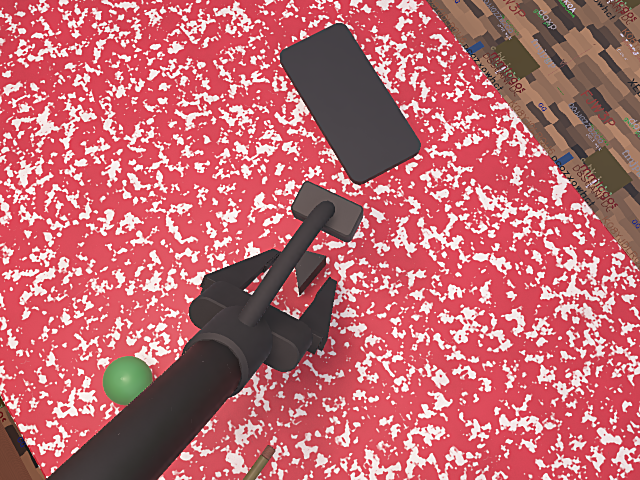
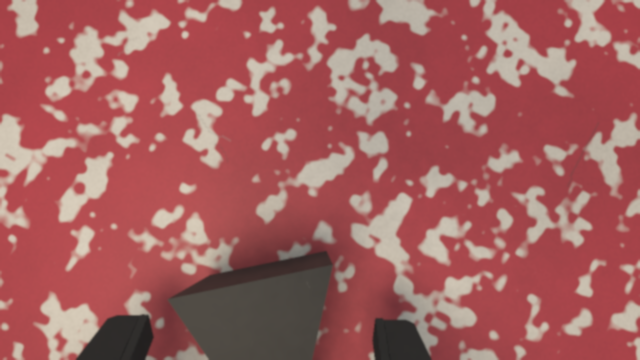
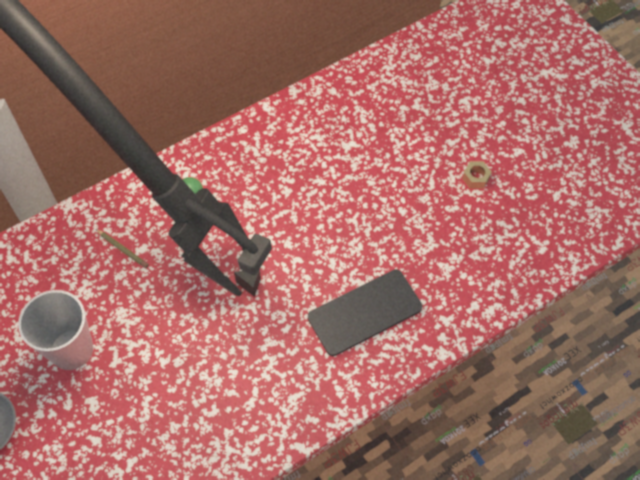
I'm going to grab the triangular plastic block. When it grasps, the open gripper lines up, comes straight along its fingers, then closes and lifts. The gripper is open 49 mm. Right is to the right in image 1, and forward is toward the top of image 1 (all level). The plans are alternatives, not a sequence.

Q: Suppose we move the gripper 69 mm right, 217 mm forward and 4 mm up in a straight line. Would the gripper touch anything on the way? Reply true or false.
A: false

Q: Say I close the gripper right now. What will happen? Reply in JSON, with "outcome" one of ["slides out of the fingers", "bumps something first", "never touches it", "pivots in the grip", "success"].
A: {"outcome": "success"}

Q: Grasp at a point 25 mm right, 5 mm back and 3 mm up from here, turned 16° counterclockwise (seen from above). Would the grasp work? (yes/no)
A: no
